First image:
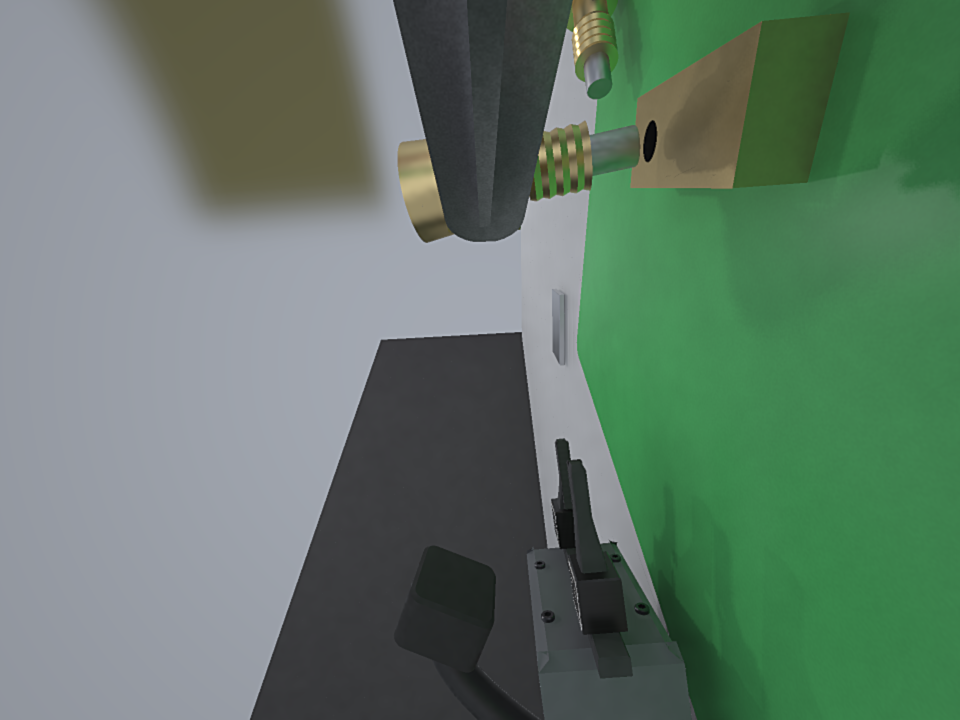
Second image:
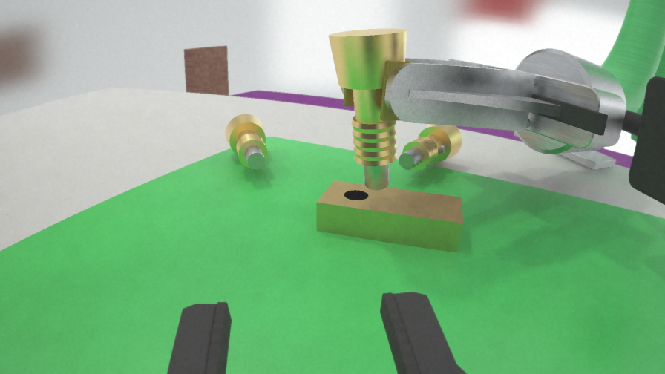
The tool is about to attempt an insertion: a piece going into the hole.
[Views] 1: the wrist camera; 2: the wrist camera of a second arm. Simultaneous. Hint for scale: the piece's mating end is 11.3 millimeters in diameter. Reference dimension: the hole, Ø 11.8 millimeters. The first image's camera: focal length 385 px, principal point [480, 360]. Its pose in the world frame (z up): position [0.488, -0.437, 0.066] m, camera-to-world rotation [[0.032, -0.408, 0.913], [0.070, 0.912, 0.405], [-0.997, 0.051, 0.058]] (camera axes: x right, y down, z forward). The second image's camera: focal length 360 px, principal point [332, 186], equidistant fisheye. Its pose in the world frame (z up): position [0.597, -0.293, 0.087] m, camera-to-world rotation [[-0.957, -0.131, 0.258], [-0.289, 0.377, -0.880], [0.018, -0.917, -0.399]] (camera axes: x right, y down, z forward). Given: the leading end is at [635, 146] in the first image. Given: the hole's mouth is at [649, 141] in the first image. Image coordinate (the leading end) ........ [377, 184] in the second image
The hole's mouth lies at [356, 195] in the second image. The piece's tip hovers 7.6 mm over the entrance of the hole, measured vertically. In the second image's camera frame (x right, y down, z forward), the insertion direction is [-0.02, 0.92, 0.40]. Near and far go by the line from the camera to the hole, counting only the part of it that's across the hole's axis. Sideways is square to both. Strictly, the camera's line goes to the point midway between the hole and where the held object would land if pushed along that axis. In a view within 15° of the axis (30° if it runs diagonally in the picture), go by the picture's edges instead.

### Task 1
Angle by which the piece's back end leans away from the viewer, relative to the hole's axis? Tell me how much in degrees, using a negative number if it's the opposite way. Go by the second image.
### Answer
-6

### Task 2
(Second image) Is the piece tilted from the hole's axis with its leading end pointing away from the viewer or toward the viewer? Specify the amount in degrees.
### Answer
6° away

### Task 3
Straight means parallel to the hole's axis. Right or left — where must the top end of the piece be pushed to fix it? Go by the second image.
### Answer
It must be pushed to the right.

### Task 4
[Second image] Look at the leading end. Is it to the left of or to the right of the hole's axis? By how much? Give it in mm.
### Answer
9.5 mm right

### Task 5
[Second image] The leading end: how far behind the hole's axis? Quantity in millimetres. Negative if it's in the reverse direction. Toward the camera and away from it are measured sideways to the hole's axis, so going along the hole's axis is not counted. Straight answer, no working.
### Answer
-3.3

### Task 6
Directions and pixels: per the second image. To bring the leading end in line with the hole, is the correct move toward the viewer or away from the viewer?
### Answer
Away
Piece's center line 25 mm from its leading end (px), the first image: [550, 164]
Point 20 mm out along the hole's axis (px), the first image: [586, 147]
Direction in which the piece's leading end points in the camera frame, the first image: [0.97, -0.13, -0.18]
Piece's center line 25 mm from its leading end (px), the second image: [374, 133]
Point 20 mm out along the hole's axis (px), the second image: [358, 155]
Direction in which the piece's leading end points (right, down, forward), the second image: [0.10, 0.87, 0.48]
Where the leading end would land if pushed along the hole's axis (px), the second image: [375, 199]
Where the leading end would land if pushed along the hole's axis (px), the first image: [661, 143]
